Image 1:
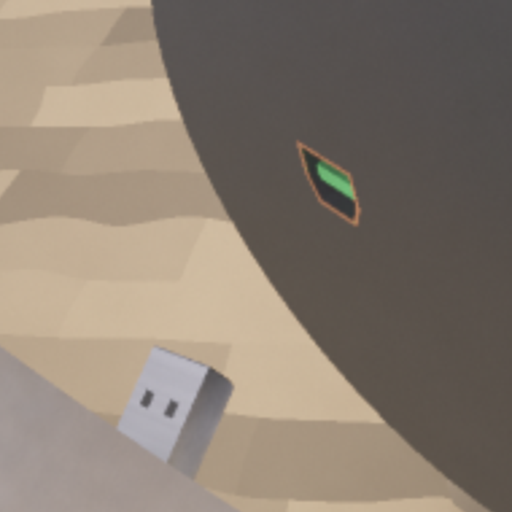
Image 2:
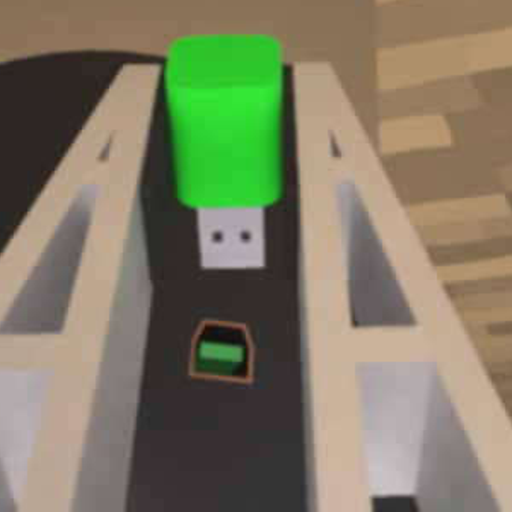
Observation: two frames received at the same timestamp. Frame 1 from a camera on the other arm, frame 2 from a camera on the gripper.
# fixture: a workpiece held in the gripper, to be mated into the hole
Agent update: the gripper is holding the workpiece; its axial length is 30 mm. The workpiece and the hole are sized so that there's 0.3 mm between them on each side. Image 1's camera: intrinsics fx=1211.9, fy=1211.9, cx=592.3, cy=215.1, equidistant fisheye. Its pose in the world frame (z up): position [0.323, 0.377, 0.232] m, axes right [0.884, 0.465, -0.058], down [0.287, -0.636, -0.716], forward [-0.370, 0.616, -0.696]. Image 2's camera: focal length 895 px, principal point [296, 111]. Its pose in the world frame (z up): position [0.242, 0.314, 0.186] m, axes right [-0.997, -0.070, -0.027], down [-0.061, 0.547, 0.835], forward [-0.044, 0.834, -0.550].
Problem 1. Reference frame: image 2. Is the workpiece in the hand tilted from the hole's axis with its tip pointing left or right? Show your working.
Tip at [233, 249]
20 mm back along its center line: [227, 127]
If it were straight, that would be at [273, 180]
The difference has a component of 43.7 px left
At about 8.34 px/mm, that's 43.7 / 8.34 = 5.2 mm
Its rear end leans asin(5.2 / 20) = 15° that way, so its tip points right
Answer: Right
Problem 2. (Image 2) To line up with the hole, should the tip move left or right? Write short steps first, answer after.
Tip at [233, 249], hole at [222, 350]
Gap along the axis ≈ 24.8 mm
Pushed straight in, it lands at [197, 312]
Its miss has a component of 27.3 px left
Scale that way ≈ 6.4 px/mm
Offset = 27.3 / 6.4 = 4.3 mm
Answer: Right
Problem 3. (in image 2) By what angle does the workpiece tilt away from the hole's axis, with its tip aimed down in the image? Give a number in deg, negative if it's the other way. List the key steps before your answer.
Tip at [233, 249]
20 mm back along its center line: [227, 127]
If it were straight, that would be at [273, 180]
The difference has a component of 55.2 px up in the image
At about 7.36 px/mm, that's 55.2 / 7.36 = 7.5 mm
Its rear end leans asin(7.5 / 20) = 22° that way, so its tip points down in the image
Answer: 22
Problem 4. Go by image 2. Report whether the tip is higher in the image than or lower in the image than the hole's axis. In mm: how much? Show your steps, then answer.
Tip at [233, 249], hole at [222, 350]
Gap along the axis ≈ 24.8 mm
Pushed straight in, it lands at [197, 312]
Its miss has a component of 34.9 px up in the image
Scale that way ≈ 6.32 px/mm
Offset = 34.9 / 6.32 = 5.5 mm
Answer: 5.5 mm higher
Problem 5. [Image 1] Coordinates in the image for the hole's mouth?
[331, 186]
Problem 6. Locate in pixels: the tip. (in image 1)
[199, 366]
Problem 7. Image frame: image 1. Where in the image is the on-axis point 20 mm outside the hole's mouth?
[195, 288]
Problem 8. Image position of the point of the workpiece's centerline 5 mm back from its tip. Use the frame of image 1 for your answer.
[180, 408]
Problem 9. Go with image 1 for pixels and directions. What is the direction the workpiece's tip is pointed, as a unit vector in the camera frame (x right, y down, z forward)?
[0.35, -0.87, 0.34]
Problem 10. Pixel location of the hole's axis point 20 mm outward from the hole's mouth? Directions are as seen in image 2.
[255, 304]
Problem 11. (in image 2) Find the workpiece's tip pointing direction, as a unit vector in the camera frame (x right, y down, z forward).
[0.00, 0.82, 0.57]
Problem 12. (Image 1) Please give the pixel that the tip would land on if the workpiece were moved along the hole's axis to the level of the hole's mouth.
[365, 236]
